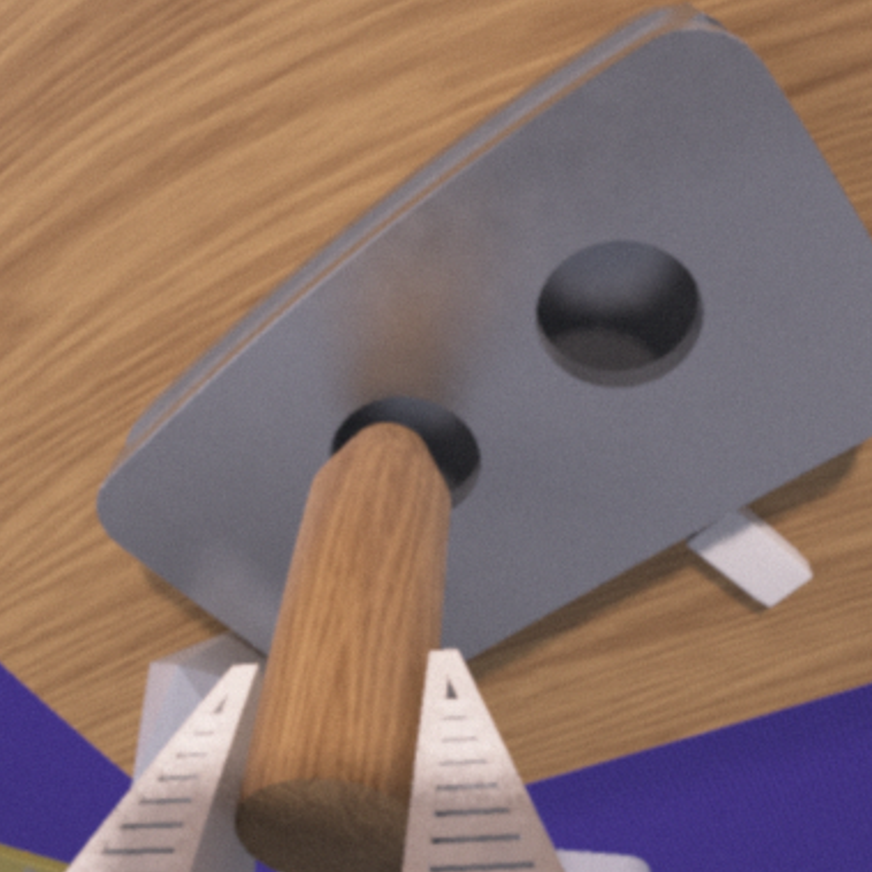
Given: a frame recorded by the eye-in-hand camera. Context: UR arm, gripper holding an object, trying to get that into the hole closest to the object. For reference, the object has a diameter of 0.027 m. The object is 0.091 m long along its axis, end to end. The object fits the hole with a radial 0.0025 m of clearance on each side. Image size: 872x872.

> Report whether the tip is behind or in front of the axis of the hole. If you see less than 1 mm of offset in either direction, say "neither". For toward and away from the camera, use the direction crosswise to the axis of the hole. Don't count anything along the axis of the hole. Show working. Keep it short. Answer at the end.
Tip at [388, 457], hole at [404, 461]
Gap along the axis ≈ 6.6 mm
Pushed straight in, it lands at [391, 439]
Its miss has a component of 20.2 px toward the viewer
Scale that way ≈ 3.93 px/mm
Offset = 20.2 / 3.93 = 5.1 mm
So: in front
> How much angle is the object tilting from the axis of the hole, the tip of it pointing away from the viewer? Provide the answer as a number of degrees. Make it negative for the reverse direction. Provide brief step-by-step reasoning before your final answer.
If it were straight, the object would be seen about 35° from end-on
It's seen about 35° from end-on
Its back end leans 35 - 35 = 0°
So: 0
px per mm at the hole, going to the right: 4.7
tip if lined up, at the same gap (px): [402, 479]
